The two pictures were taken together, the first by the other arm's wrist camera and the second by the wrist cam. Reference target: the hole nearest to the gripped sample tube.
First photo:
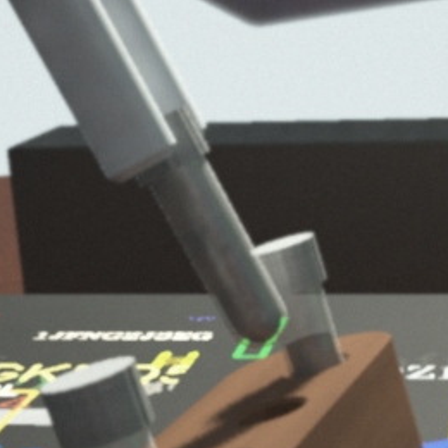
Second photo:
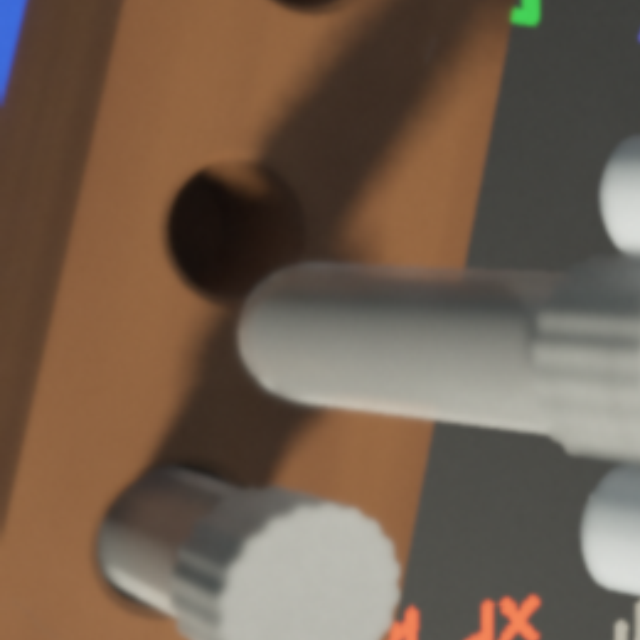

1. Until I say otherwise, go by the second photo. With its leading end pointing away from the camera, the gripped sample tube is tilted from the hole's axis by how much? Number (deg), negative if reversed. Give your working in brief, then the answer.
Leading end at (271, 328)
30 mm back along its center line: (579, 354)
If it were straight, that would be at (503, 363)
The difference has a component of 80.6 px further from the camera
At about 13.75 px/mm, that's 80.6 / 13.75 = 5.9 mm
Its tail end leans asin(5.9 / 30) = 11° that way, so its leading end points nearer to the camera
Answer: -11
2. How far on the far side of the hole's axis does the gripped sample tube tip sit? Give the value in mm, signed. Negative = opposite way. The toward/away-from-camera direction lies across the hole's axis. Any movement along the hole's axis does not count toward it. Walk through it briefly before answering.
The second photo: leading end at (271, 328), hole at (243, 229)
The first photo: leading end at (271, 344), hole at (270, 410)
Let g be the gap along the axis, d the offset away from the second photo's camera, and s the offset downward in the second photo
s ≈ 7.4 mm
In the second photo it looks 2.0 mm out along the axis: 0.4 g + 0.91 d - 0.08 s = 2.0
In the first photo it looks 10.4 mm out along the axis: 0.97 g + 0.07 d + 0.22 s = 10.4
Solving: g = 9.1 mm, d = -1.2 mm
Answer: -1.2
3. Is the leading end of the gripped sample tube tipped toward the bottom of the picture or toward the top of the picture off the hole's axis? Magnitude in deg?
Down, 1°
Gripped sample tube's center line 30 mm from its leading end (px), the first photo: (181, 180)
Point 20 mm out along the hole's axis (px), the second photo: (369, 234)
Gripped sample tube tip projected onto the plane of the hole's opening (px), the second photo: (219, 320)
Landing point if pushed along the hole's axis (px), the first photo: (287, 395)
